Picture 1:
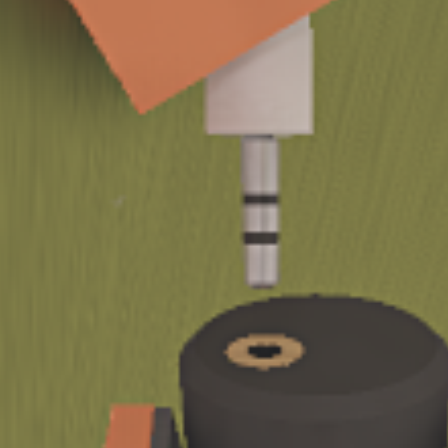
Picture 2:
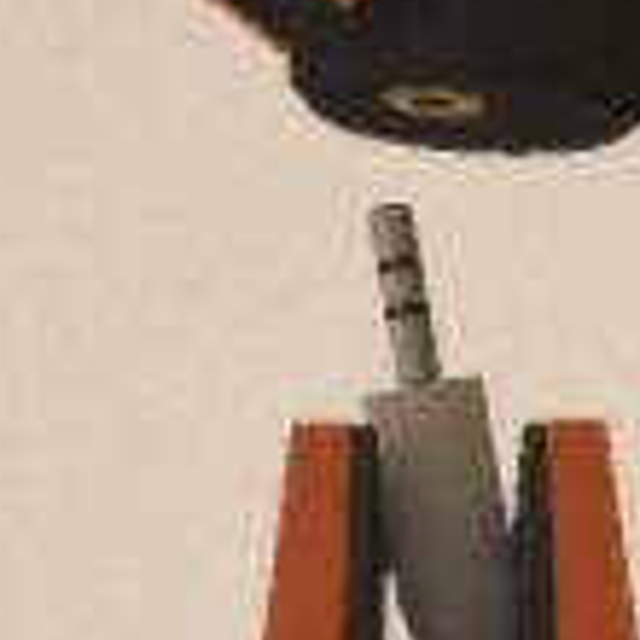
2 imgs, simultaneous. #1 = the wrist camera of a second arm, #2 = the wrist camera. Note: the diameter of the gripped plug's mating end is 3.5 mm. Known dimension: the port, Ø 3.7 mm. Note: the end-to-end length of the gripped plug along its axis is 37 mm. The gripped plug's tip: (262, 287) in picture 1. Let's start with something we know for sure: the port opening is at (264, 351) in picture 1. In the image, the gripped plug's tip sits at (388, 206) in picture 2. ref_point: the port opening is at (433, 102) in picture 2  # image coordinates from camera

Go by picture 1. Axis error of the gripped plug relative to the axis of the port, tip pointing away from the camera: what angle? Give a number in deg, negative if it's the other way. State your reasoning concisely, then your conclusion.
If it were straight, the gripped plug would be seen about 69° from end-on
It's seen about 83° from end-on
Its rear end leans 83 - 69 = 14° away from the camera, so its tip points toward the camera
Answer: -14
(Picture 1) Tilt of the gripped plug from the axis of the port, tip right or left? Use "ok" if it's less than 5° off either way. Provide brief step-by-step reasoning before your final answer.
Tip at (262, 287)
20 mm back along its center line: (257, 64)
If it were straight, that would be at (255, 65)
The difference has a component of 2.6 px right
At about 11.38 px/mm, that's 2.6 / 11.38 = 0.2 mm
Its rear end leans asin(0.2 / 20) = 1° that way, so its tip points left
Answer: ok
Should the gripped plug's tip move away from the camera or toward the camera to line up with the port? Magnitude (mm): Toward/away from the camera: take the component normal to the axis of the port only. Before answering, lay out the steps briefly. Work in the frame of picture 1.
Picture 1: tip at (262, 287), port at (264, 351)
Picture 2: tip at (388, 206), port at (433, 102)
Let g be the gap along the axis, d the offset away from picture 1's camera, and s the offset to the right in picture 1
s ≈ -0.1 mm
In picture 1 it looks 6.1 mm out along the axis: 0.91 g + 0.42 d = 6.1
In picture 2 it looks -2.8 mm across the axis (right is positive): 1.0 d + 0.09 s = -2.8
Solving: g = 8.0 mm, d = -2.8 mm
Answer: 2.8 mm away
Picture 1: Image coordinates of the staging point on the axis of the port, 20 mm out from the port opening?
(258, 154)
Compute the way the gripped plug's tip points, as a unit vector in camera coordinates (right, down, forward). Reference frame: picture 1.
[0.00, 0.96, 0.29]
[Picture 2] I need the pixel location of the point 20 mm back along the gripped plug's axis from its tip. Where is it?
(434, 463)
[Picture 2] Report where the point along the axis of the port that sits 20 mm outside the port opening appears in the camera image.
(414, 364)
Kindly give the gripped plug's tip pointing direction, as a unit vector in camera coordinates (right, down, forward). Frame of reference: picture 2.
[-0.18, -0.98, -0.03]
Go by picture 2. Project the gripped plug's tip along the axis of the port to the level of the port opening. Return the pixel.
(396, 99)
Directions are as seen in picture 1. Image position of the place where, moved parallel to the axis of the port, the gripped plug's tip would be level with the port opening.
(264, 363)
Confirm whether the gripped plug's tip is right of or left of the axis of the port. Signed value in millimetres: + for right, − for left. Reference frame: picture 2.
-2.8
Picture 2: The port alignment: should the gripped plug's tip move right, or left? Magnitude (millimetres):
2.8 mm right
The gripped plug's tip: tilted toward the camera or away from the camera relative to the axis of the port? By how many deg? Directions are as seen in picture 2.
1° away
